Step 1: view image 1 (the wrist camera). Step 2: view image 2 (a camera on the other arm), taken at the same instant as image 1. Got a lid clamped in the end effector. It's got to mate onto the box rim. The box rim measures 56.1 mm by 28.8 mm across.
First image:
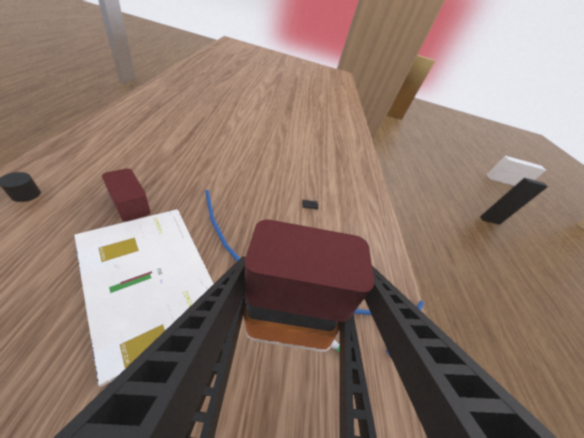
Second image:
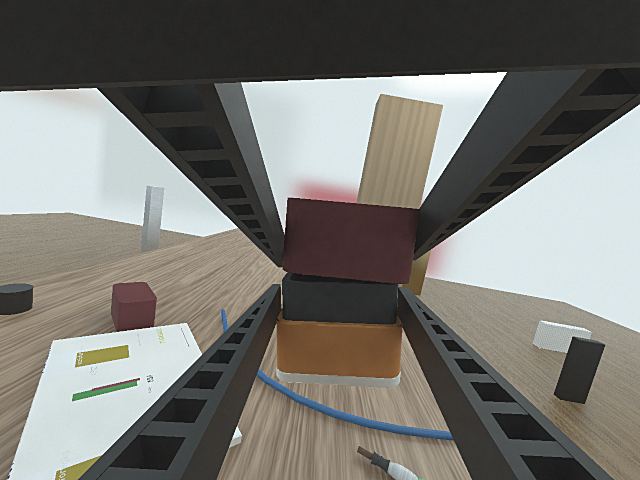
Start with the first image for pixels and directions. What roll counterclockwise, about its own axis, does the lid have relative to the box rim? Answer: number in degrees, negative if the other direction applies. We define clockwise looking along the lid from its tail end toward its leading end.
1

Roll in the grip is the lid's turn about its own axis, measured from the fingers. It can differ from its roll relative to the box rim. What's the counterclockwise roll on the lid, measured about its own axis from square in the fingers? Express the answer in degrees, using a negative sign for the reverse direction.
-5

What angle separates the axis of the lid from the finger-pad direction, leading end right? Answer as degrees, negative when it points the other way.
-8

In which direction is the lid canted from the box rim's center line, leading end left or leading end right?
left

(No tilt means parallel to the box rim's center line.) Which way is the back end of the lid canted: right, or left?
It's canted right.

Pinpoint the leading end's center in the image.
(300, 286)

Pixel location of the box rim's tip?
(295, 288)

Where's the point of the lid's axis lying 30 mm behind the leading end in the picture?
(309, 257)

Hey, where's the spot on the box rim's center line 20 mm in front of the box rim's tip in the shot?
(298, 270)

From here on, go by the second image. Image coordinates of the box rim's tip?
(339, 275)

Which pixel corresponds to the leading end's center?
(344, 270)

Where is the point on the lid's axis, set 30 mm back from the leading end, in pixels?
(350, 212)

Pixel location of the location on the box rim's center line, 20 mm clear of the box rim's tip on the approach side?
(340, 237)

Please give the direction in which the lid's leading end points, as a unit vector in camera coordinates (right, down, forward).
[-0.09, 0.99, 0.13]

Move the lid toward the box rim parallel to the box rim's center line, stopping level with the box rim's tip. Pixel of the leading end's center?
(344, 275)

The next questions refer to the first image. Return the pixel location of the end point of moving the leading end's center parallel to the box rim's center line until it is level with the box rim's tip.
(299, 288)
